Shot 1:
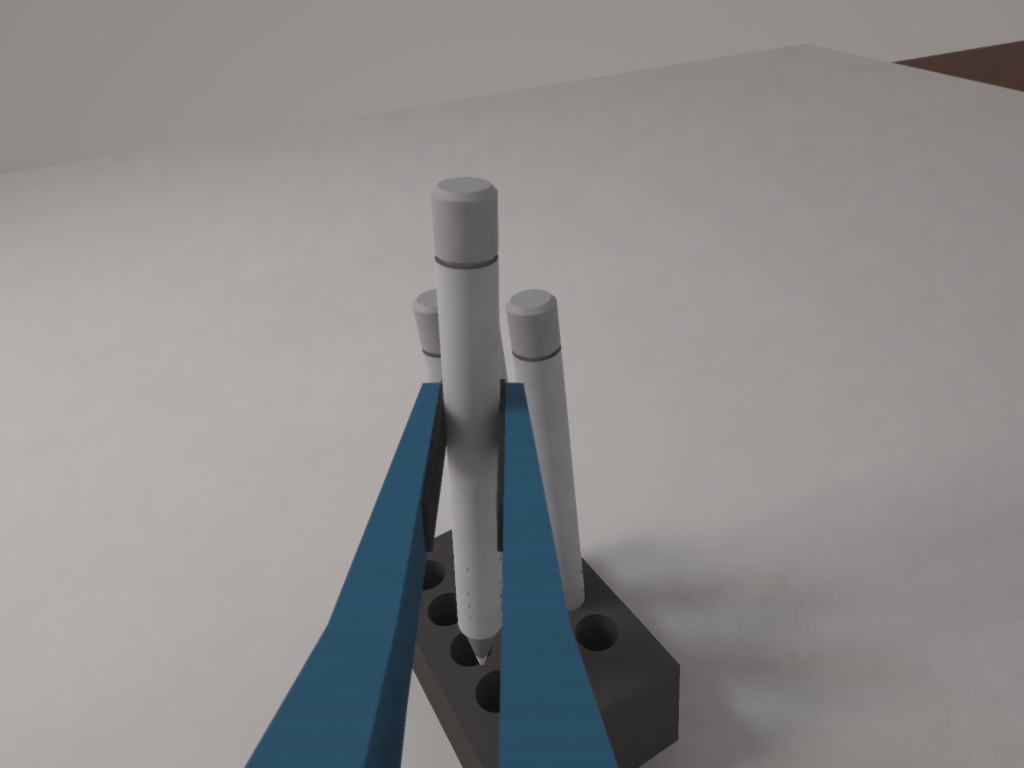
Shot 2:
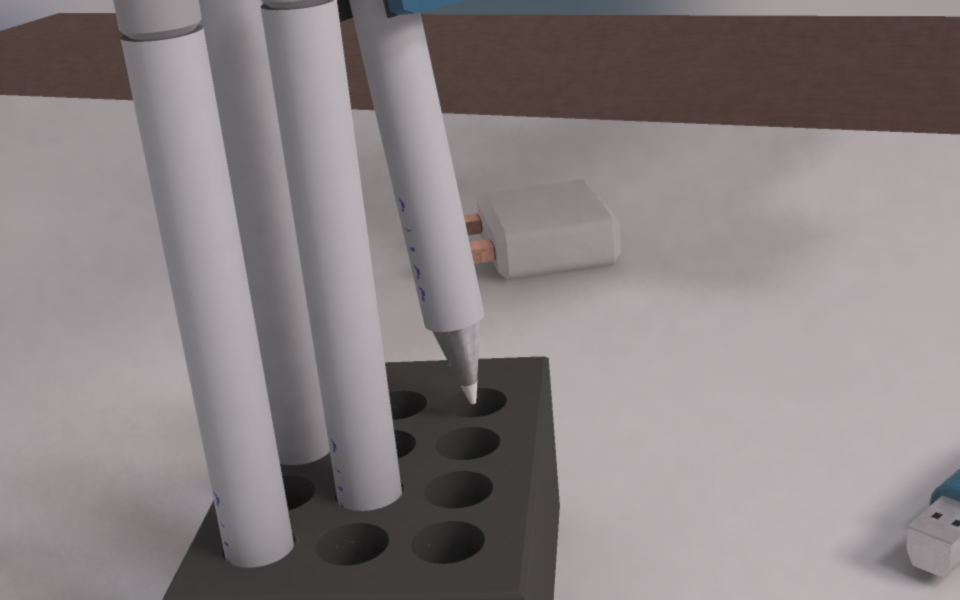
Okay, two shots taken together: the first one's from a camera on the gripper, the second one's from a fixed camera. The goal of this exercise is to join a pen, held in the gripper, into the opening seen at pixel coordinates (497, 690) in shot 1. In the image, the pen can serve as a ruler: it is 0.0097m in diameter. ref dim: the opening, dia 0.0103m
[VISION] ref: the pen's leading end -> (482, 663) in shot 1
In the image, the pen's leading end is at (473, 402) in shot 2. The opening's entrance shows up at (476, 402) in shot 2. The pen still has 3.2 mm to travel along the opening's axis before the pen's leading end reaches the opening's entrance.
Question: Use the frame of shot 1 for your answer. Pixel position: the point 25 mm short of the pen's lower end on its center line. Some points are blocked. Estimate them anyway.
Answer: (479, 588)

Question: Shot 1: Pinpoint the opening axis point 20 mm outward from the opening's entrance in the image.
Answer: (485, 635)

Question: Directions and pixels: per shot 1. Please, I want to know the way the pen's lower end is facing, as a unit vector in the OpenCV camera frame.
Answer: [0.00, 0.84, 0.54]

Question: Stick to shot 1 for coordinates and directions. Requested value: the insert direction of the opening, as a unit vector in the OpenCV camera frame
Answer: [0.12, 0.83, 0.55]

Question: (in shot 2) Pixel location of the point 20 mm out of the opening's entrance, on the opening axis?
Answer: (464, 293)

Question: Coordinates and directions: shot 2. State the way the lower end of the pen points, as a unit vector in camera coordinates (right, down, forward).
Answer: [0.20, 0.92, 0.34]

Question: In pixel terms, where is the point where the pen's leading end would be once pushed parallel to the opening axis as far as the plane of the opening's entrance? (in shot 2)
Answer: (474, 420)

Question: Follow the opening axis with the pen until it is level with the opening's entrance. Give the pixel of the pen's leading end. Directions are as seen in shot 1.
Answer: (484, 671)

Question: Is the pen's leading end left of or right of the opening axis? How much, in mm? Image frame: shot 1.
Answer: 2.1 mm left

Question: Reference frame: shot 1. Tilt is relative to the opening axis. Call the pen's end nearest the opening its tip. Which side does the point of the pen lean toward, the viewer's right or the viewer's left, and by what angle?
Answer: The viewer's left, 7°

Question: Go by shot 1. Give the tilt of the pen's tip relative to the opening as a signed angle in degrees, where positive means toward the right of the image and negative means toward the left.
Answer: -7°

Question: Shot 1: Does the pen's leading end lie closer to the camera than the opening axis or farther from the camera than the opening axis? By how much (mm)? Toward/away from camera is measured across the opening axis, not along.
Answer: 5.7 mm farther

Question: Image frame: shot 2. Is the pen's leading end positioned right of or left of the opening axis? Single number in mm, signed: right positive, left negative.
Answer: -0.5

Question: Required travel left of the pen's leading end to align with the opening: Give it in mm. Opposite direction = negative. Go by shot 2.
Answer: -0.5
